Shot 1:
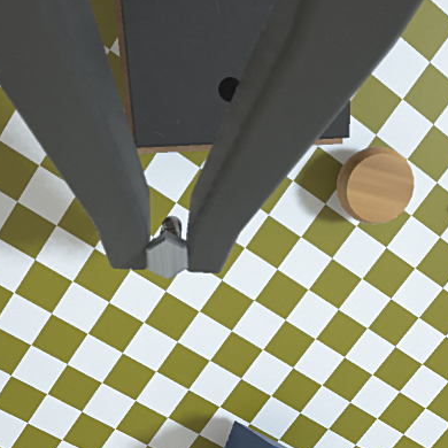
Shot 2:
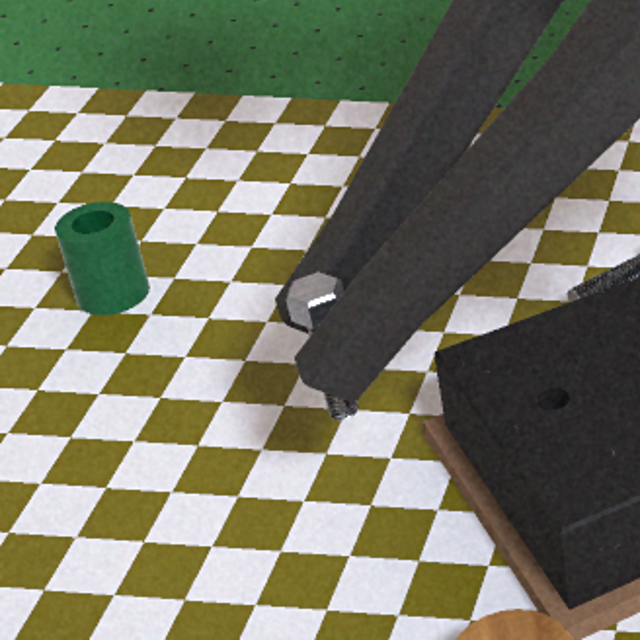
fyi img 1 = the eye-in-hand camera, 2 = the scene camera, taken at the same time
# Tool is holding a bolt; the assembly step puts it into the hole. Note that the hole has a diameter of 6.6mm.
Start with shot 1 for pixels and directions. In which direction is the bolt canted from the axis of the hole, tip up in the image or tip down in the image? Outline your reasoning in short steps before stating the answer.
Tip at [171, 225]
30 mm back along its center line: [167, 257]
If it were straight, that would be at [169, 254]
The difference has a component of 3.4 px down in the image
At about 4.02 px/mm, that's 3.4 / 4.02 = 0.8 mm
Its tail end leans asin(0.8 / 30) = 2° that way, so its tip points up in the image
Answer: Up
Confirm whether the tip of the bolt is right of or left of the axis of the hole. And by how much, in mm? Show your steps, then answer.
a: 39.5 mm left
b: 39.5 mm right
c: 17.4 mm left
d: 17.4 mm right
Tip at [171, 225], hole at [230, 89]
Gap along the axis ≈ 0.2 mm
Pushed straight in, it lands at [171, 224]
Its miss has a component of 61.8 px left
Scale that way ≈ 3.55 px/mm
Offset = 61.8 / 3.55 = 17.4 mm
Answer: c
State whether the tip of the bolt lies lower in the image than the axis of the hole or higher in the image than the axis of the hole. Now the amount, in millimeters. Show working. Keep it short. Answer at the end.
Tip at [171, 225], hole at [230, 89]
Gap along the axis ≈ 0.2 mm
Pushed straight in, it lands at [171, 224]
Its miss has a component of 134.4 px down in the image
Scale that way ≈ 3.58 px/mm
Offset = 134.4 / 3.58 = 37.5 mm
Answer: Lower, 37.5 mm
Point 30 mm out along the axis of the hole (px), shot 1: [241, 88]
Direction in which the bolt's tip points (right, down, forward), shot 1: [-0.09, -0.32, 0.94]
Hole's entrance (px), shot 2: [553, 399]
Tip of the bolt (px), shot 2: [343, 410]
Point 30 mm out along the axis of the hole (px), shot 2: [540, 280]
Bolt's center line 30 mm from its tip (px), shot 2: [314, 292]
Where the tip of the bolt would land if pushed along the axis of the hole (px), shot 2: [343, 411]
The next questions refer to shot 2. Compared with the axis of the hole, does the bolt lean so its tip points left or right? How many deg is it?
Right, 2 deg
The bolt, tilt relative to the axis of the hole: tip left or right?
Right
